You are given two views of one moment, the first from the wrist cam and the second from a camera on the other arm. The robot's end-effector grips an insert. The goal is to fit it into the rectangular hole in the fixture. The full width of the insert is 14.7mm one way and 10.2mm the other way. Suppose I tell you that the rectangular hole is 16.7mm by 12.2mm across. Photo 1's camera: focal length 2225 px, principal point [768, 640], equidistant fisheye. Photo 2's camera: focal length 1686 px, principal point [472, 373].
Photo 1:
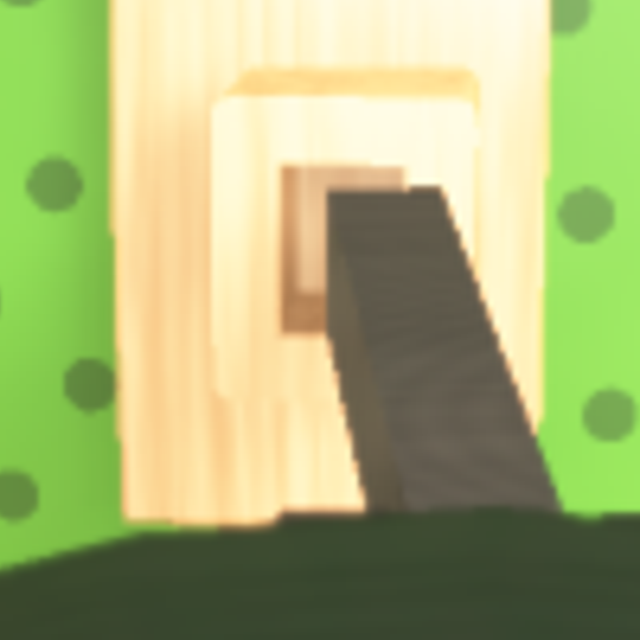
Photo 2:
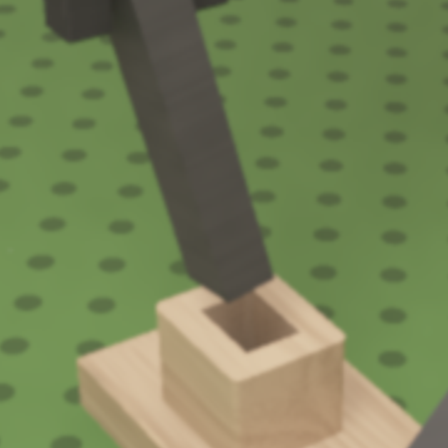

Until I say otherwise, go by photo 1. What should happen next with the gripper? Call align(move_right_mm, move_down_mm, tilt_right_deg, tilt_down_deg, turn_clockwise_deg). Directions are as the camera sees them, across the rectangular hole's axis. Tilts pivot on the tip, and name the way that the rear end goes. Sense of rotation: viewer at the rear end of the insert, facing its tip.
align(-4.8, 1.2, -9, -11, 0)

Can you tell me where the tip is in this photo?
[384, 264]

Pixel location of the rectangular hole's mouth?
[341, 251]

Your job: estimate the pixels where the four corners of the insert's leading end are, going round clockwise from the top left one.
[327, 190], [442, 186], [438, 335], [327, 341]

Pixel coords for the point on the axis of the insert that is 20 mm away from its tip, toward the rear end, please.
[411, 360]

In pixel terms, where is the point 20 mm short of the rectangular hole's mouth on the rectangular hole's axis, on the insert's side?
[324, 299]

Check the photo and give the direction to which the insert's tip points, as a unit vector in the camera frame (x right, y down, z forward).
[-0.26, -0.54, 0.80]

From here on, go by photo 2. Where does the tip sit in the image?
[231, 278]

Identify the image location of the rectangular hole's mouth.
[250, 321]

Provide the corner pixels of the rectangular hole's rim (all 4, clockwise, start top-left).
[199, 310], [253, 290], [301, 332], [246, 353]

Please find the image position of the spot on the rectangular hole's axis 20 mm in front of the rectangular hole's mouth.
[248, 232]

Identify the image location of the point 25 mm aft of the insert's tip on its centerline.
[194, 159]

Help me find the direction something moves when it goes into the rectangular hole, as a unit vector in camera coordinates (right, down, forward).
[-0.06, 0.79, 0.61]

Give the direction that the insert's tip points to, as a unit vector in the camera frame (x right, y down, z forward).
[0.18, 0.81, 0.56]

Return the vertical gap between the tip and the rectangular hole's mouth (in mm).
12.4

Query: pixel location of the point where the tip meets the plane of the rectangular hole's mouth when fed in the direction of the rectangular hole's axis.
[233, 333]

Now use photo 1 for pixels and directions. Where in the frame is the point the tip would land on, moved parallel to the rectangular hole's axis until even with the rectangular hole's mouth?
[391, 236]

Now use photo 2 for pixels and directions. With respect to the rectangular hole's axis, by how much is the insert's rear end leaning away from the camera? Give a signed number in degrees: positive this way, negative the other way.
4.3
